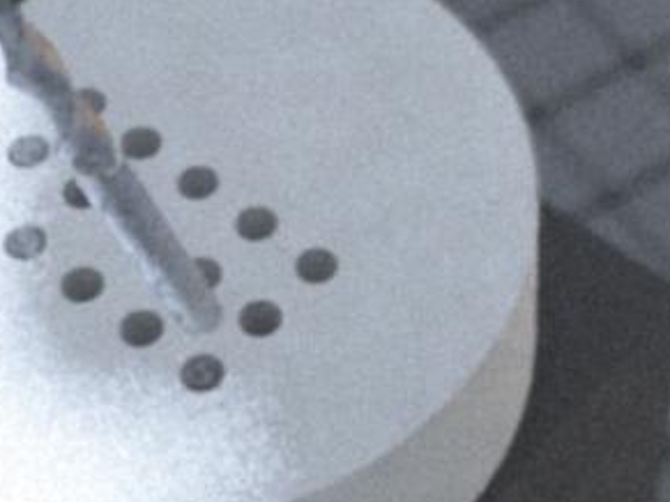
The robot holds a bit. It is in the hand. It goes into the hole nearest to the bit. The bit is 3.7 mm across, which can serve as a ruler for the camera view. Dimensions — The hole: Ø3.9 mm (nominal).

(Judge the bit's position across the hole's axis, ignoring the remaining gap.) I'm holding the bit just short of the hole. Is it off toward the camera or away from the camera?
It's off toward the camera.
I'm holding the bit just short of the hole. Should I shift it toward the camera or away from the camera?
I should shift it away from the camera.
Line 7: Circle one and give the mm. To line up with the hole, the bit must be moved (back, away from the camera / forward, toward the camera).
Back, away from the camera, 1.6 mm
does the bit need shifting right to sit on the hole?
no
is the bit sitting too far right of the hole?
yes
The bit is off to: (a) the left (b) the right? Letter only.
b
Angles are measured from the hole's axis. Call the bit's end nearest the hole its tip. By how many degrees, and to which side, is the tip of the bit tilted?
9° to the right
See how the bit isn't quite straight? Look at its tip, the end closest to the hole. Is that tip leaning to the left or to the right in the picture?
Right
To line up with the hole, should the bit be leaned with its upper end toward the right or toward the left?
Its upper end should be leaned toward the right.
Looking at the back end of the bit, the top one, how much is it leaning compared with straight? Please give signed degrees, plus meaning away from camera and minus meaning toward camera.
-10°
